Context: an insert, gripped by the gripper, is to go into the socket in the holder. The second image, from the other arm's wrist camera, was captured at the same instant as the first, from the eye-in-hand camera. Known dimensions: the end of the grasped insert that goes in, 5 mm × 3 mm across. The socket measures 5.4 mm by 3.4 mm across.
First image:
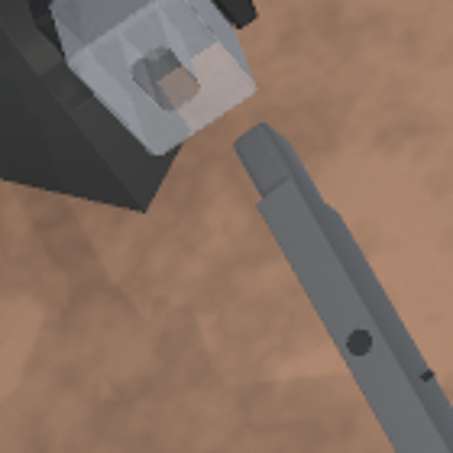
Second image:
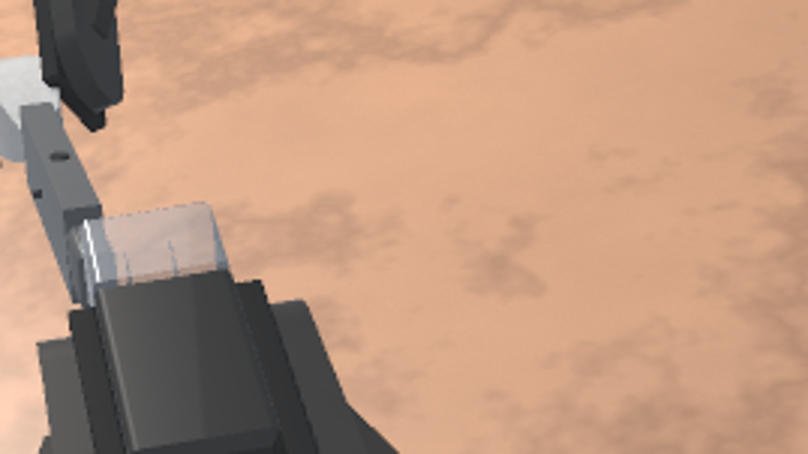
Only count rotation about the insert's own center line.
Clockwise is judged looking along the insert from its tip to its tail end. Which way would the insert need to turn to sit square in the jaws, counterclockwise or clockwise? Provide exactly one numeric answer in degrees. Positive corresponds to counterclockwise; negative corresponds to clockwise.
22
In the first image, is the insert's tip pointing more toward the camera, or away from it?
away
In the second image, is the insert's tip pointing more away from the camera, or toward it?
toward
